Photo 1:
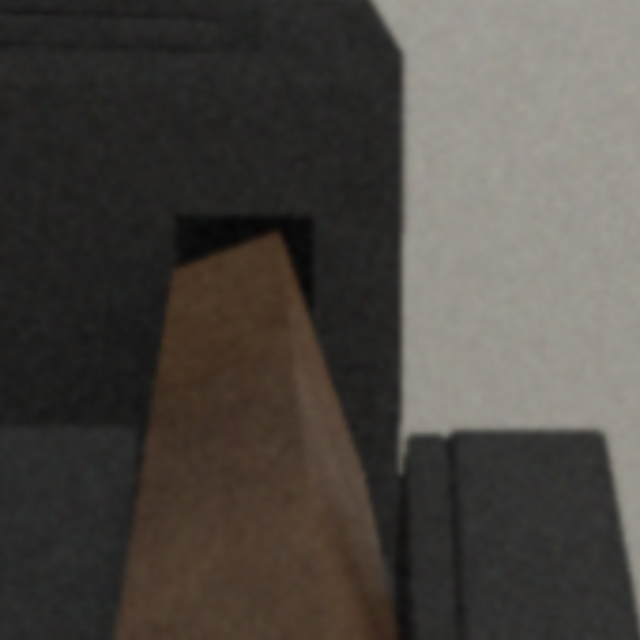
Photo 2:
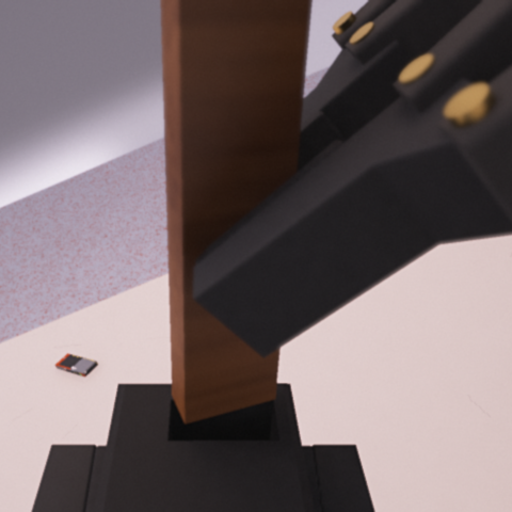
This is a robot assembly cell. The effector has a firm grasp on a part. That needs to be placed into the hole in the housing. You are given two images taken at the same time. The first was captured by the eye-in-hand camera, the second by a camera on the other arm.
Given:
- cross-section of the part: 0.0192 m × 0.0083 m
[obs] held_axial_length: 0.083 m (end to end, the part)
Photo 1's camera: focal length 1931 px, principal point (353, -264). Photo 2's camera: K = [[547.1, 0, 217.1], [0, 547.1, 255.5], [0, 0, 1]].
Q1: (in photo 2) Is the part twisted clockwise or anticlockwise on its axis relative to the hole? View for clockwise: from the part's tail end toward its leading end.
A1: anticlockwise
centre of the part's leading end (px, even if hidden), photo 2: (223, 399)
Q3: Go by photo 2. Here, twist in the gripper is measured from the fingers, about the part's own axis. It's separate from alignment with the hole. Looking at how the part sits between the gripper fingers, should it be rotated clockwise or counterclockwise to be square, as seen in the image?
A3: Clockwise
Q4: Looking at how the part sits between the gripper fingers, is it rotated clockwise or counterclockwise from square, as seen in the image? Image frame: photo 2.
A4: Counterclockwise
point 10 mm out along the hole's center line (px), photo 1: (238, 392)
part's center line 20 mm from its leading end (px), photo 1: (274, 449)
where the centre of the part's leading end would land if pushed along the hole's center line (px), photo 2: (223, 411)
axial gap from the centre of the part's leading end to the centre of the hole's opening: 3 mm
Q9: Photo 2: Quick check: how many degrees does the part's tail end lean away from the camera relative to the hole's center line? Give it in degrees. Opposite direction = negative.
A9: 2.0
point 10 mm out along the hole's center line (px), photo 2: (224, 382)
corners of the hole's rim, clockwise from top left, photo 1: (175, 214), (315, 215), (311, 504), (169, 503)
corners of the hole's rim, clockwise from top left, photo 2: (170, 399), (273, 399), (279, 440), (167, 440)
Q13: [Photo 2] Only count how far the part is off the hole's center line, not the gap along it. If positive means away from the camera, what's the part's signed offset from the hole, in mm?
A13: +2 mm
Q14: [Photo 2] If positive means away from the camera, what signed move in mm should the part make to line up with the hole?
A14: -2 mm
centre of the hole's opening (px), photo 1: (242, 358)
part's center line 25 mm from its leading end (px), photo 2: (226, 295)
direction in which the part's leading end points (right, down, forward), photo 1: [-0.06, 0.07, 1.00]
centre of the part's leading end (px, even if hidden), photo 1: (268, 371)
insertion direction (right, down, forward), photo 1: [-0.03, 0.08, 1.00]
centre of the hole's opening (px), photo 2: (222, 419)
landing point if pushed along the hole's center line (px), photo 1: (269, 360)
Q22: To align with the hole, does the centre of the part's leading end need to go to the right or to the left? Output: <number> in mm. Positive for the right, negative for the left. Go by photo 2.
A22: 0
